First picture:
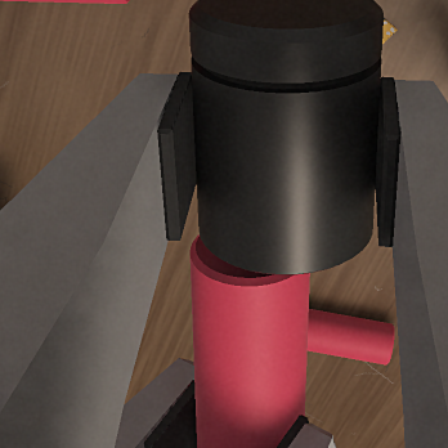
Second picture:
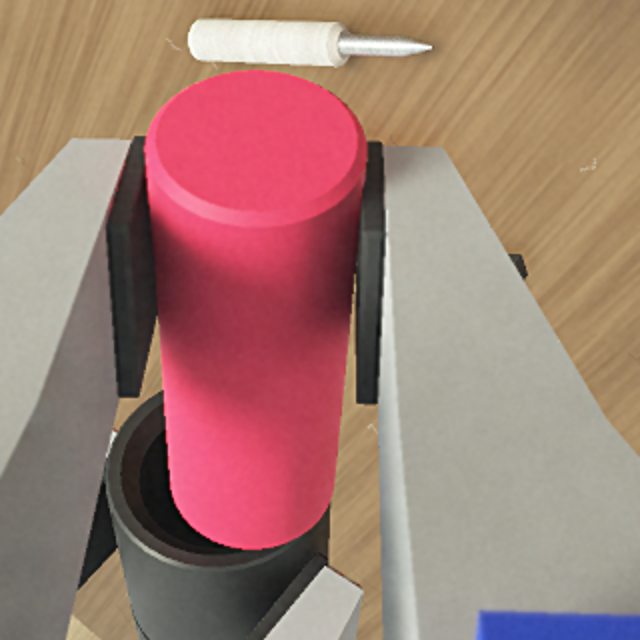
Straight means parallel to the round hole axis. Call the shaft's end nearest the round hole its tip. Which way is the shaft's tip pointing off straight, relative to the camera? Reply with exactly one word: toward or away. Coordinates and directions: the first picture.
toward
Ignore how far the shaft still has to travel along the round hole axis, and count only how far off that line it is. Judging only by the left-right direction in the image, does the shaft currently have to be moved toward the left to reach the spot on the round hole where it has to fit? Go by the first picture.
No
